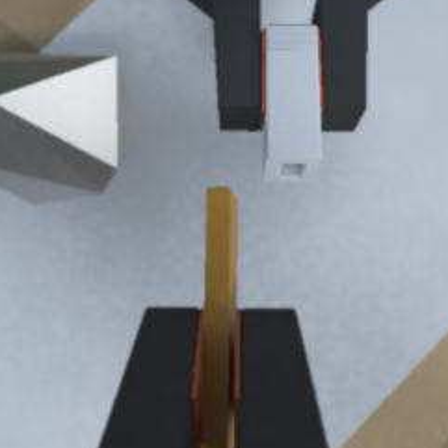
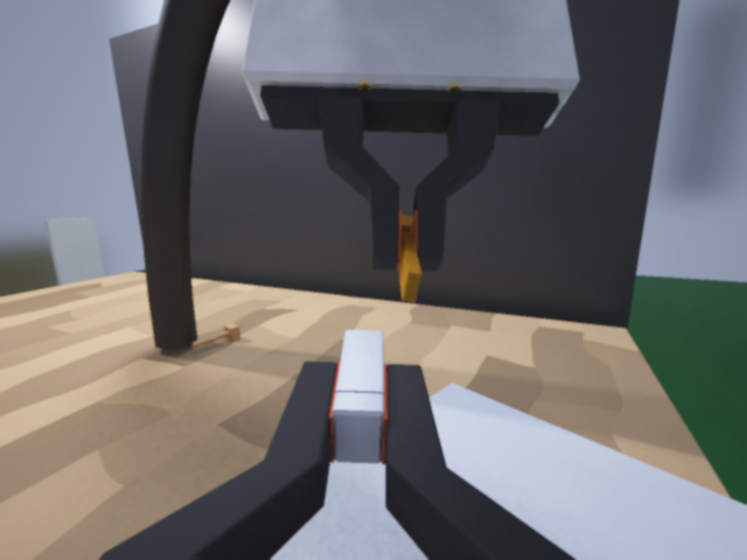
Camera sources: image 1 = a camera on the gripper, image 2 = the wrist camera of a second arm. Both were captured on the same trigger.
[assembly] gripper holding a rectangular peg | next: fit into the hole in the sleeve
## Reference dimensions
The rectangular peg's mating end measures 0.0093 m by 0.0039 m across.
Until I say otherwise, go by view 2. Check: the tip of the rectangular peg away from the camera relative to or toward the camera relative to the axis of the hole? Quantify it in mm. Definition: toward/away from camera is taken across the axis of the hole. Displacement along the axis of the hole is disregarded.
toward, 16.0 mm
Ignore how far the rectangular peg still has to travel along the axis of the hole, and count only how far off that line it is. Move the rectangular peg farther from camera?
Yes
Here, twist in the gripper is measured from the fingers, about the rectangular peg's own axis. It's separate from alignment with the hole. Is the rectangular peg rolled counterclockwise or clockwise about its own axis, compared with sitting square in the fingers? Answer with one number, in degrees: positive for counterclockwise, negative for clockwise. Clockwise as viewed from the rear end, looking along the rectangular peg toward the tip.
7
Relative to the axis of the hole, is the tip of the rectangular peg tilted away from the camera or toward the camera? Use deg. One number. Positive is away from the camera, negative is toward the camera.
-2
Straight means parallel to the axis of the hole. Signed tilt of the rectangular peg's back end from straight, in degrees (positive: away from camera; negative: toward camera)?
+2°
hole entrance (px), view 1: (290, 171)
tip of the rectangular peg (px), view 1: (223, 193)
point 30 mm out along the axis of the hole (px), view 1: (294, 325)
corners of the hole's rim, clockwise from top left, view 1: (282, 163), (304, 164), (299, 178), (278, 177)
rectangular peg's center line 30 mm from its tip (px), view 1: (220, 382)
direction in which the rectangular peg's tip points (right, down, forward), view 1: [0.01, -0.96, 0.27]
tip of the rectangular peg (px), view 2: (411, 287)
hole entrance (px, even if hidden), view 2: (364, 353)
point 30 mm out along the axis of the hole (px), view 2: (367, 301)
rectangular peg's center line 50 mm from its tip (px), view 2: (402, 235)
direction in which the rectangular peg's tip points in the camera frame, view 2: [-0.02, 0.41, -0.91]
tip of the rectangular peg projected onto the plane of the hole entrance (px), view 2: (414, 304)
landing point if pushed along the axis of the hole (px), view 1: (223, 142)
